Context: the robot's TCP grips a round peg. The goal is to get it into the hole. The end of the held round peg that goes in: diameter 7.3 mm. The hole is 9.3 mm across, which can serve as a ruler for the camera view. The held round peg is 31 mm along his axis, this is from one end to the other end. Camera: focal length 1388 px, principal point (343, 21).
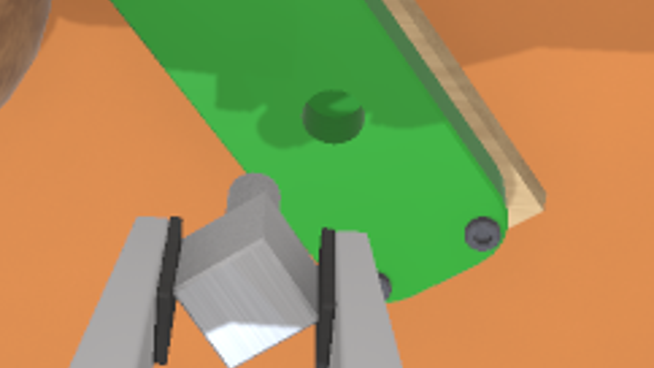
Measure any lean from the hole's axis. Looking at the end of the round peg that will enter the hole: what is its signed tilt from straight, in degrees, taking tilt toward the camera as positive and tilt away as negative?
-10°

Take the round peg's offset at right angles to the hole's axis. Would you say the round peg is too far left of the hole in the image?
Yes

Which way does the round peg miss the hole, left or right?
left

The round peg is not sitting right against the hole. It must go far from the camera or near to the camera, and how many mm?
Near to the camera, by 5.3 mm.

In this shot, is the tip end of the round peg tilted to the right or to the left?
It's tilted to the left.

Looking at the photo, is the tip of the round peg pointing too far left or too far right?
It's pointing too far left.
